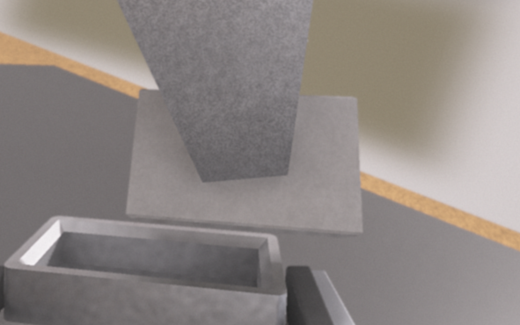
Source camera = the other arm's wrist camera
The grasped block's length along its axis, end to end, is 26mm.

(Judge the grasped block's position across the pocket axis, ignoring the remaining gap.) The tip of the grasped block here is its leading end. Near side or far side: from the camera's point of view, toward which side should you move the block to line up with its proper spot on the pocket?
Far side

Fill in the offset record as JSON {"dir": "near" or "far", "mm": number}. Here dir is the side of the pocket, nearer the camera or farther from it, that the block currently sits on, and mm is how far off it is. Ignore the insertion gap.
{"dir": "near", "mm": 1.9}

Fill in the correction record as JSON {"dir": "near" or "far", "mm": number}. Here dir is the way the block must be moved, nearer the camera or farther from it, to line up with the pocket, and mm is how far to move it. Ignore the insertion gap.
{"dir": "far", "mm": 1.9}

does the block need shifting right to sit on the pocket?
no

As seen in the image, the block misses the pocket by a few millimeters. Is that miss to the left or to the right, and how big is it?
To the right, 18.3 mm

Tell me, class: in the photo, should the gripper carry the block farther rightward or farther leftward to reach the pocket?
It should carry it farther leftward.

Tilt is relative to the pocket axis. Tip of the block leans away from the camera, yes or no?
No

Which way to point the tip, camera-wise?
Away from the camera.

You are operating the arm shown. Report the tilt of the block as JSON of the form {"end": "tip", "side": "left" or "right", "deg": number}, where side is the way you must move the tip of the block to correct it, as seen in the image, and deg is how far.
{"end": "tip", "side": "right", "deg": 1.5}

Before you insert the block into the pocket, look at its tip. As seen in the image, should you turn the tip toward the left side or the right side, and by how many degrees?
The right side, 1.5 degrees

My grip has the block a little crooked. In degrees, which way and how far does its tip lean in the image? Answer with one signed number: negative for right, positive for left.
1.5°
